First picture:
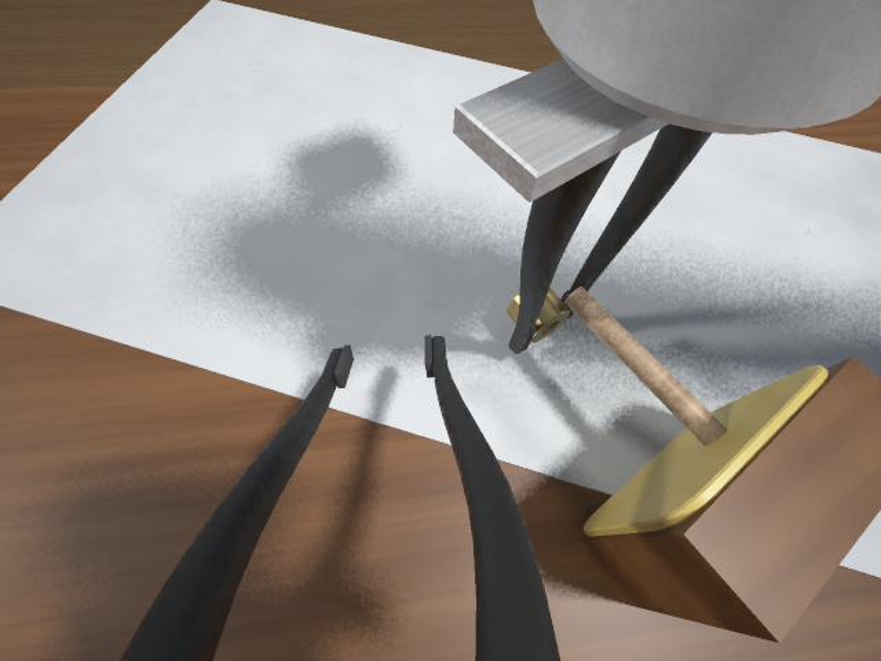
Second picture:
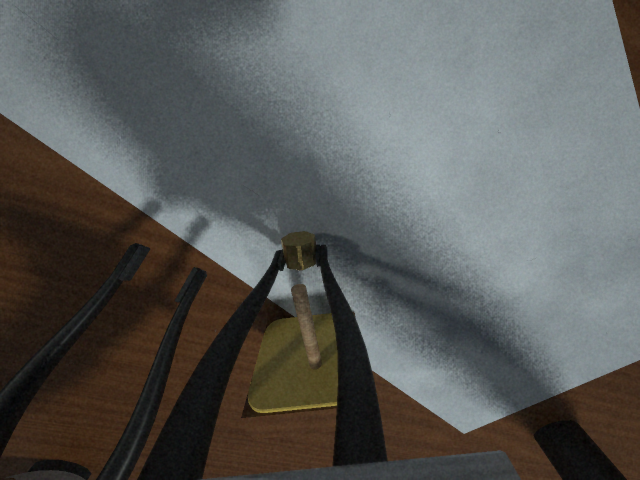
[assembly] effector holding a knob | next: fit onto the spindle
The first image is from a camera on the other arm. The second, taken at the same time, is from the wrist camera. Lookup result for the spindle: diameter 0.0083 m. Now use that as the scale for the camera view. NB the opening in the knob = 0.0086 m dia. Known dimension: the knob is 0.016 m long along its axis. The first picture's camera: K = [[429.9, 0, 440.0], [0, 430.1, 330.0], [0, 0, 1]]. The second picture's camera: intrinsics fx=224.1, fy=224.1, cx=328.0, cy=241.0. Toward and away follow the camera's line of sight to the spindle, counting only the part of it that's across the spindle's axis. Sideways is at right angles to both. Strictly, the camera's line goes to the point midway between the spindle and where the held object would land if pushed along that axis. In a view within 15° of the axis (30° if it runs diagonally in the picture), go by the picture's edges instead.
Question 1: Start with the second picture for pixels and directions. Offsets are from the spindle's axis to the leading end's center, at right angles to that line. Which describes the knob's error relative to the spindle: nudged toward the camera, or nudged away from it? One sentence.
It's nudged away from the camera.
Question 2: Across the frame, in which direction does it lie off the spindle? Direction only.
right
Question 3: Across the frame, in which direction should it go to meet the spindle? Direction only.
left
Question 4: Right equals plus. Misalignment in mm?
5 mm
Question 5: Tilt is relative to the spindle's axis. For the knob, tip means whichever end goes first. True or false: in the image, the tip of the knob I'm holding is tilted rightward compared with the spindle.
False
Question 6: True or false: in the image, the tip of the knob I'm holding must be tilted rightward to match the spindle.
True
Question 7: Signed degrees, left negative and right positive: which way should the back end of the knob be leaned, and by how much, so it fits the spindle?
-3.2°
